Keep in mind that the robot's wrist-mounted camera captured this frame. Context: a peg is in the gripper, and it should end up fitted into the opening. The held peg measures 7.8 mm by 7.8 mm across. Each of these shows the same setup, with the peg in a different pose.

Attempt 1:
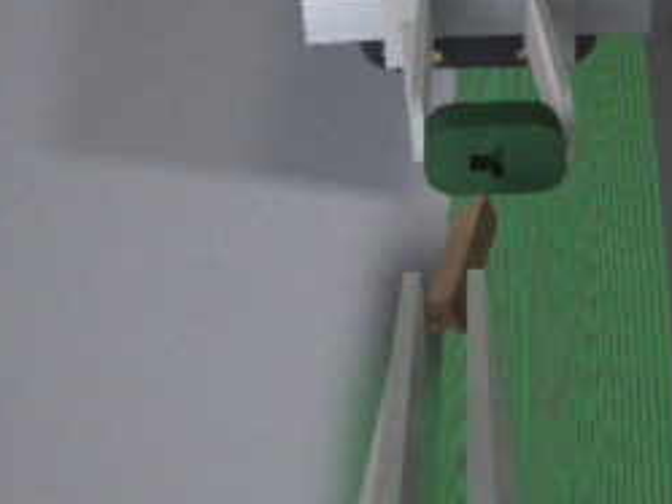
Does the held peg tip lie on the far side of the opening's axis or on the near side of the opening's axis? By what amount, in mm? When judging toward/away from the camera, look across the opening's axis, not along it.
1.1 mm to the far side
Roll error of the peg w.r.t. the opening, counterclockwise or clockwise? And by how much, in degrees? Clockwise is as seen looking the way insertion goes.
21° counterclockwise
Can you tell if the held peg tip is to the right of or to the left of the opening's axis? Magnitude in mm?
3.2 mm left
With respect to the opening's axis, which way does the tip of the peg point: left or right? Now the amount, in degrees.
14° right
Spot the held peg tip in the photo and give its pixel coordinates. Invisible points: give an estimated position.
[476, 209]
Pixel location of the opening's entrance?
[486, 163]
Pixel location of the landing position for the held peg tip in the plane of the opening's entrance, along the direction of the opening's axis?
[474, 168]

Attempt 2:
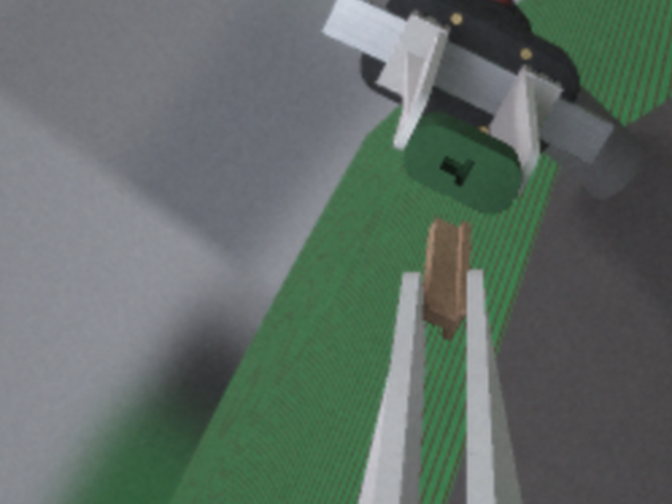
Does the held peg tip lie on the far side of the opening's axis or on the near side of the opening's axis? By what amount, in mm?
3.1 mm to the near side
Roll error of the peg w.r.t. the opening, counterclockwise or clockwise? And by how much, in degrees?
0°
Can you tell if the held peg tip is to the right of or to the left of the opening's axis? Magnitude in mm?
0.4 mm left
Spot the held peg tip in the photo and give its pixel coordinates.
[448, 229]
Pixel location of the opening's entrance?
[455, 168]
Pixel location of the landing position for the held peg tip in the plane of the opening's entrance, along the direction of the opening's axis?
[454, 158]

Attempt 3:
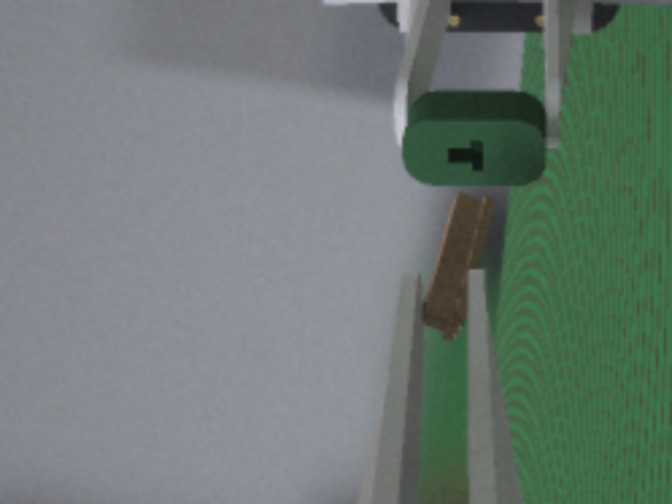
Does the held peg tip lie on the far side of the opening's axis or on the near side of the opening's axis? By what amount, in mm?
0.5 mm to the near side
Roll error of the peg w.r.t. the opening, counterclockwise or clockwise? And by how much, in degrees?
26° clockwise
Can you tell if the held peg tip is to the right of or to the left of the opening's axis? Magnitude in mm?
3.0 mm right
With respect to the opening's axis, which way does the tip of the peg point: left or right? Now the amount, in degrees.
5° right
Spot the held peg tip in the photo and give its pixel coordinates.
[472, 201]
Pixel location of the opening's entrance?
[465, 155]
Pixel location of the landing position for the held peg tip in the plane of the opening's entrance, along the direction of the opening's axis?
[477, 155]

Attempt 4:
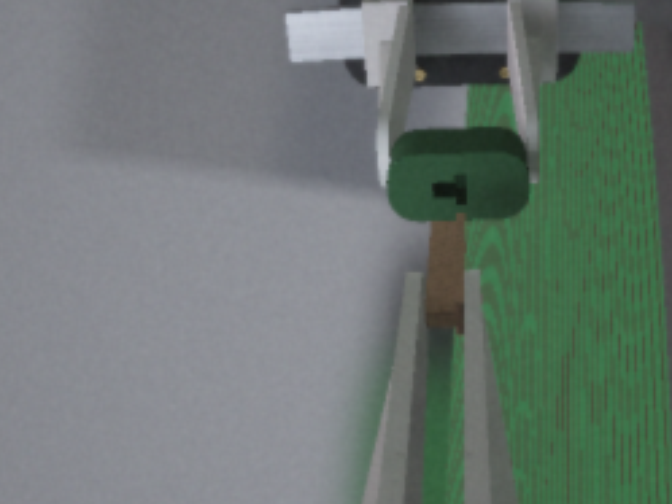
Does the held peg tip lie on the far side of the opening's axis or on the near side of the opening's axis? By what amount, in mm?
0.0 mm
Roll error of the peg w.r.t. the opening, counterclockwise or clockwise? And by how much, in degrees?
0°
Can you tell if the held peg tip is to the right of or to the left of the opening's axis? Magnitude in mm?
0.0 mm
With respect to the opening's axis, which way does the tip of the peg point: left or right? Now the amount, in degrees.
0°
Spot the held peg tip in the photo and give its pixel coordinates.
[448, 226]
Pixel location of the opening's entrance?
[449, 190]
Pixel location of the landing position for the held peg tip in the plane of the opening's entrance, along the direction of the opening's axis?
[449, 190]

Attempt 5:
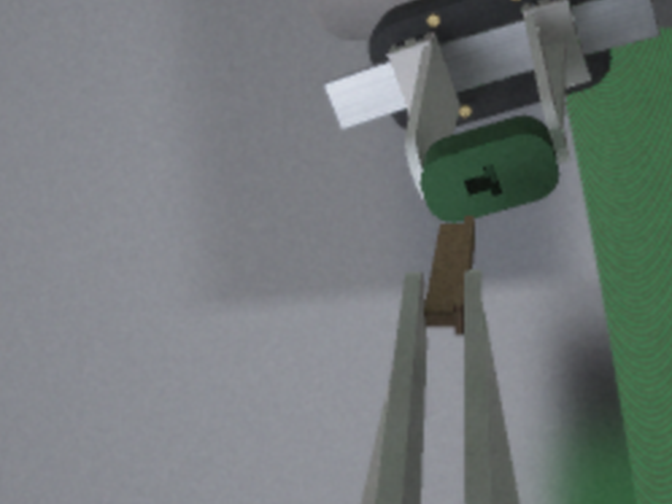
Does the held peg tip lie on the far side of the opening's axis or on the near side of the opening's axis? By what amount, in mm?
1.6 mm to the far side
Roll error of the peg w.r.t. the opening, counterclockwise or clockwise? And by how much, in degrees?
17° clockwise
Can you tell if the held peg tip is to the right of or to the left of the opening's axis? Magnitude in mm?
5.2 mm left
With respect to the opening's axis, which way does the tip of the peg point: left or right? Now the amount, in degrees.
2° right
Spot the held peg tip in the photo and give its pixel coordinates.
[457, 229]
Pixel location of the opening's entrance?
[482, 183]
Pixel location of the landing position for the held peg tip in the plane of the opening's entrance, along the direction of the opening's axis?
[461, 187]

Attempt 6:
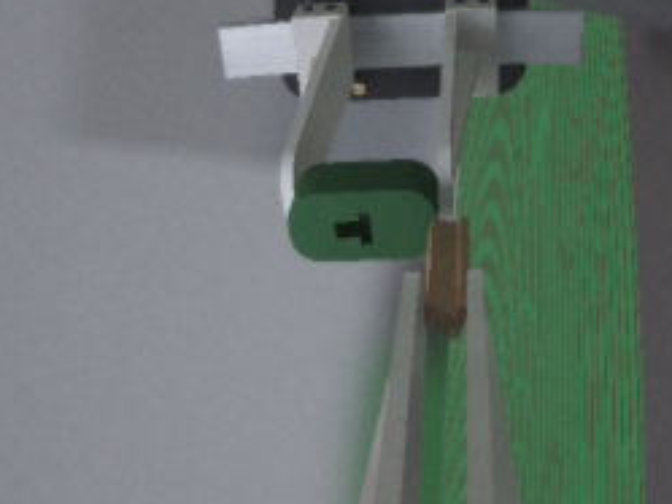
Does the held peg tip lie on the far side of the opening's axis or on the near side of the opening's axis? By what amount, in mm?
5.1 mm to the near side
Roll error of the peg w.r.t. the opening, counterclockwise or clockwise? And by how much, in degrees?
18° clockwise
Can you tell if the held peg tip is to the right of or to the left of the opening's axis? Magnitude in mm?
21.6 mm right
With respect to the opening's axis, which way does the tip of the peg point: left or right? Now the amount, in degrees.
0°
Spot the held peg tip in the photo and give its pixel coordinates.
[447, 226]
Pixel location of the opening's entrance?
[353, 229]
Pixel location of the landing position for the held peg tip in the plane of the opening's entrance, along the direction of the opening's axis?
[447, 221]

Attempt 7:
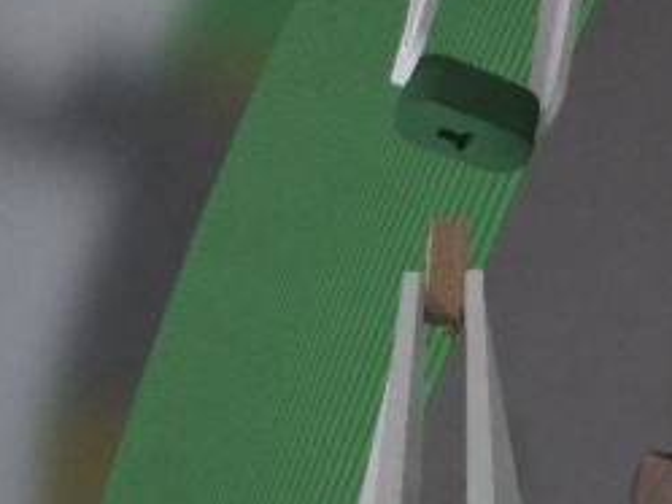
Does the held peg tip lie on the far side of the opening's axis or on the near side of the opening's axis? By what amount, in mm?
4.4 mm to the near side
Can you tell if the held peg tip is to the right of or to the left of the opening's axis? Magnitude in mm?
3.1 mm right
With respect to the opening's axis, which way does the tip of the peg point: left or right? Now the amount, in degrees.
5° left
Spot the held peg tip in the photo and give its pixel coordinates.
[447, 226]
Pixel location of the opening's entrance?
[454, 137]
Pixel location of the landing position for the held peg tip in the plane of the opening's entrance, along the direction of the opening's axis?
[468, 129]

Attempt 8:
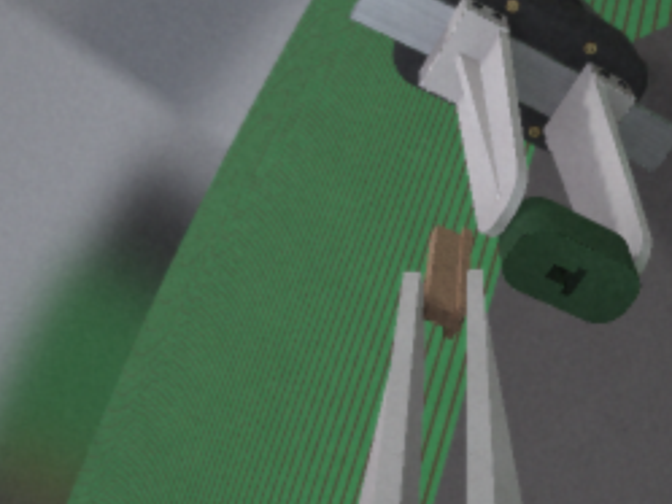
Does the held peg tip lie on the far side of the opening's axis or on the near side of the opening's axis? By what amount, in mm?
16.6 mm to the near side
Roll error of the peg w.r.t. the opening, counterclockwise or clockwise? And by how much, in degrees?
3° counterclockwise
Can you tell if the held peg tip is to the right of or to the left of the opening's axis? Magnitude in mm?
25.5 mm left
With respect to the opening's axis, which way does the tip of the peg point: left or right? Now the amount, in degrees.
2° right
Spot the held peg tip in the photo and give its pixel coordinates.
[449, 236]
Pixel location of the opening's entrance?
[564, 277]
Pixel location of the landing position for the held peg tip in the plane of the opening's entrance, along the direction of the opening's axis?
[449, 234]
